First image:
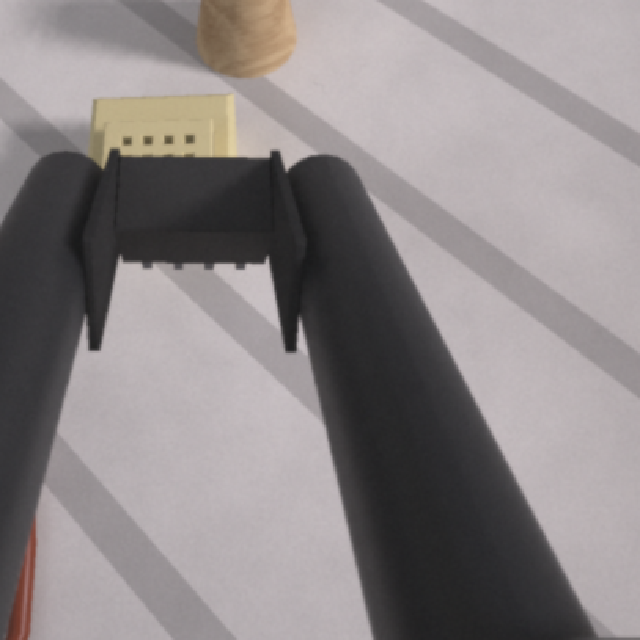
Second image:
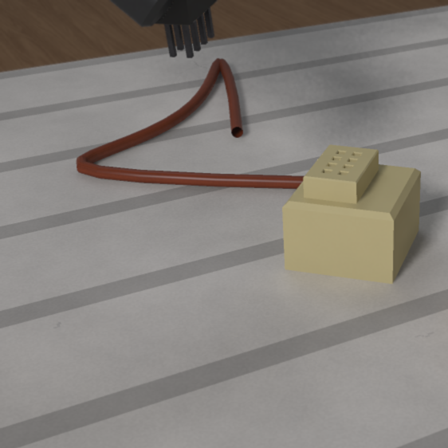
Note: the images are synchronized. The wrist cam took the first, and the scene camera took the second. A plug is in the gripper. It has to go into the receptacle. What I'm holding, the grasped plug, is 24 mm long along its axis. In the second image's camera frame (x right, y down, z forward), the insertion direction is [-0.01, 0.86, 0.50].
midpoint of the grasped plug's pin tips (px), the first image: (194, 250)
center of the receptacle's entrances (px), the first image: (157, 148)
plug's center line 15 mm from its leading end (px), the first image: (194, 217)
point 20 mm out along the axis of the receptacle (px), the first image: (144, 103)
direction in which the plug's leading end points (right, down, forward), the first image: [-0.03, 0.43, 0.90]
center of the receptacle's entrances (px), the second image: (342, 162)
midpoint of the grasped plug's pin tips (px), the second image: (192, 46)
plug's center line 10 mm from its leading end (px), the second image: (187, 11)
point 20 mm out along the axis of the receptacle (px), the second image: (341, 99)
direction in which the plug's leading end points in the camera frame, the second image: [0.05, 0.82, 0.57]
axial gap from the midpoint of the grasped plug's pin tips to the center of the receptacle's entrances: 36.0 mm
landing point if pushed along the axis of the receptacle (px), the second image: (202, 164)
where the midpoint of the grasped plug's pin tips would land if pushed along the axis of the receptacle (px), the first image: (209, 312)
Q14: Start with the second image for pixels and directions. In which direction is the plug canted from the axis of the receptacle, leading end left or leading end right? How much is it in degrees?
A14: 4 degrees right
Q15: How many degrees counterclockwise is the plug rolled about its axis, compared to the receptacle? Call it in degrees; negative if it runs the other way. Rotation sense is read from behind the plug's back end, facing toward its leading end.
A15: 0
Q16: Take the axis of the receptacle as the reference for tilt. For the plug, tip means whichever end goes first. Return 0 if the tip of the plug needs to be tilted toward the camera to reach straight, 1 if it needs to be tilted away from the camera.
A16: 0
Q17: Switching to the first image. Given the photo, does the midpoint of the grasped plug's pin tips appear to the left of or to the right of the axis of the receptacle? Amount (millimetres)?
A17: 1.9 mm right
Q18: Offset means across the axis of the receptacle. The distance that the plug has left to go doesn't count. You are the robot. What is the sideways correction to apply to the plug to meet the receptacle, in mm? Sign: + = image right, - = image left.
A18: -1.9 mm
